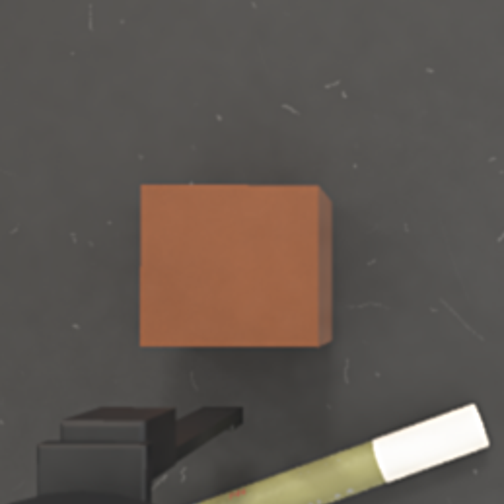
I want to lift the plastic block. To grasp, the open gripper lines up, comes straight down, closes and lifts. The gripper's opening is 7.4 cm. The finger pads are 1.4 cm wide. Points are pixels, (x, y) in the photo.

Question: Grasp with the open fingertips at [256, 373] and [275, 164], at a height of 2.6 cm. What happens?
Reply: It's held firmly, and lifts cleanly.
